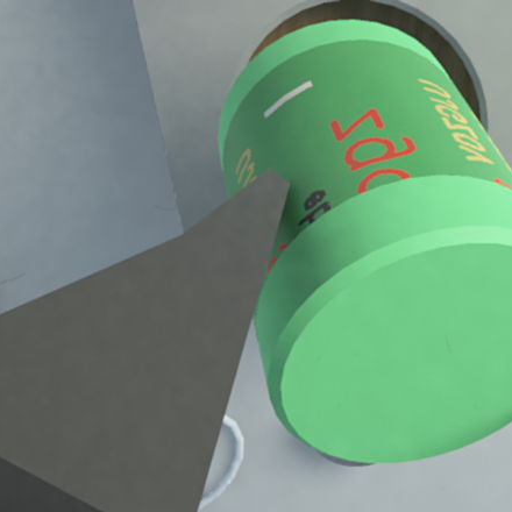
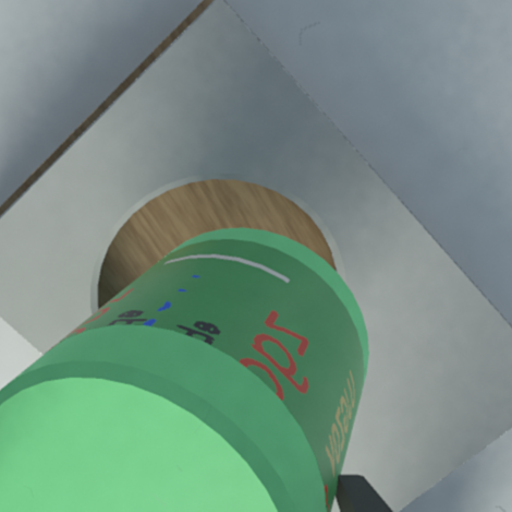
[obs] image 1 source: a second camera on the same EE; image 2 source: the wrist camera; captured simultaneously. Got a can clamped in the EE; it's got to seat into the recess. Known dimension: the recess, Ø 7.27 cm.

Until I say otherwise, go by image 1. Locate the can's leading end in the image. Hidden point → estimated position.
(340,133)
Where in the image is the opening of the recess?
(358,130)
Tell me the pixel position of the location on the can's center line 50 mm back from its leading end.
(390,251)
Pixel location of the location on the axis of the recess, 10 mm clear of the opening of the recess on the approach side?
(356,140)
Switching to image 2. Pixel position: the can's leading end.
(248,339)
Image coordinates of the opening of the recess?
(218,299)
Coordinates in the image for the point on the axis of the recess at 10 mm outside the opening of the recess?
(220,312)
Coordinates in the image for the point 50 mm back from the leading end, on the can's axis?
(186,433)
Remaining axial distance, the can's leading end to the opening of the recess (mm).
22.7 mm
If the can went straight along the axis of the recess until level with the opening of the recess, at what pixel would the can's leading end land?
(239,307)
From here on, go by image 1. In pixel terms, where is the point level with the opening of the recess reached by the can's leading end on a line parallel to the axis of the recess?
(346,109)
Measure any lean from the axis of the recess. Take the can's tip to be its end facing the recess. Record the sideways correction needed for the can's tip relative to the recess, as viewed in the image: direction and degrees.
Right, 20°
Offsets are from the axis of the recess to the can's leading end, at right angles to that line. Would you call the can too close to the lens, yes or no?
Yes
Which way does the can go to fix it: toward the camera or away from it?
Away from the camera, 5.1 mm.
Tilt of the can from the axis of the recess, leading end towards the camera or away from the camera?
Towards
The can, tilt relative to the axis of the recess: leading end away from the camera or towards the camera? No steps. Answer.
Towards
